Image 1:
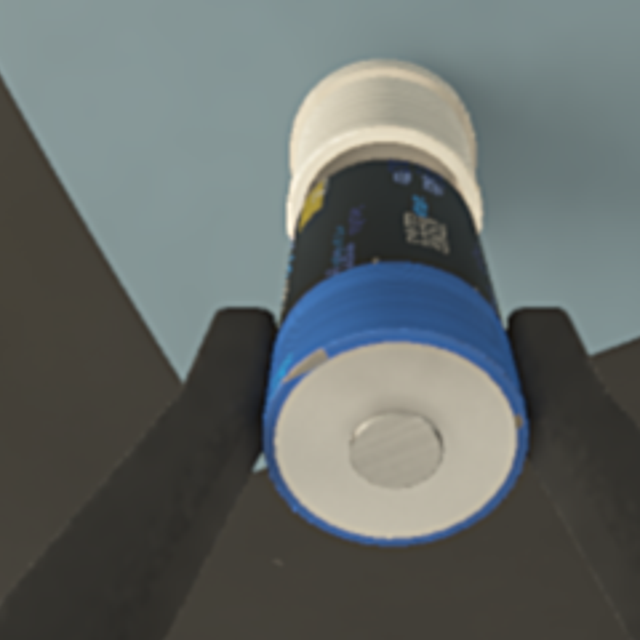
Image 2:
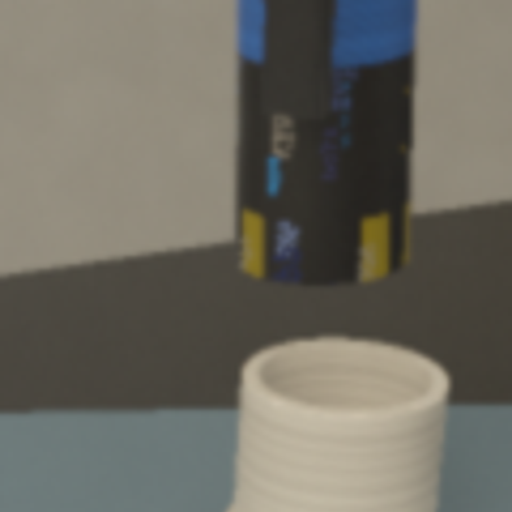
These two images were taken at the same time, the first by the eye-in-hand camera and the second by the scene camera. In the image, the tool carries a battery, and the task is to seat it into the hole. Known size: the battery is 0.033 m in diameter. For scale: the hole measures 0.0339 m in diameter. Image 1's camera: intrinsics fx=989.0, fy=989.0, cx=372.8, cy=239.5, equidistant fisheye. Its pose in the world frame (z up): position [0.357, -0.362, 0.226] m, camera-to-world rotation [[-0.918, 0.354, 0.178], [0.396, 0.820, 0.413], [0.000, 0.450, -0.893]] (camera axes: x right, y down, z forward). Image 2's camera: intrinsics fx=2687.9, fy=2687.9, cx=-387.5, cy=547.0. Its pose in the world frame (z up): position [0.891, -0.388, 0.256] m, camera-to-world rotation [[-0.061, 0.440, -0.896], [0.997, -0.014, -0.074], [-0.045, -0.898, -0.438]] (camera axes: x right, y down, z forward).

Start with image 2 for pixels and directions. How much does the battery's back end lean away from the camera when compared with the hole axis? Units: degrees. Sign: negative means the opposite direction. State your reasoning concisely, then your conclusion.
If it were straight, the battery would be seen about 70° from end-on
It's seen about 71° from end-on
Its back end leans 71 - 70 = 1° away from the camera, so its tip points toward the camera
Final answer: 1
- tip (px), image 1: (385, 245)
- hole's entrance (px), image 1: (384, 219)
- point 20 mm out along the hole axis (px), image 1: (385, 266)
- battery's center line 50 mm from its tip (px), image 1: (393, 398)
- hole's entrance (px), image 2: (345, 375)
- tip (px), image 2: (321, 258)
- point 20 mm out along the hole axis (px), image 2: (352, 281)
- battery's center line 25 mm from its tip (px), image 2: (324, 134)
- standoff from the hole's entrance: 23.9 mm
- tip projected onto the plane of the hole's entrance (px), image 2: (313, 371)
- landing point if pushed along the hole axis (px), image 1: (384, 190)
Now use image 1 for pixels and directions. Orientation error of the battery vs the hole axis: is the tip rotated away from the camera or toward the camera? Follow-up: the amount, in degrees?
away, 3 degrees
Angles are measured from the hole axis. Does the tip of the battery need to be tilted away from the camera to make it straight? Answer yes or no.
no
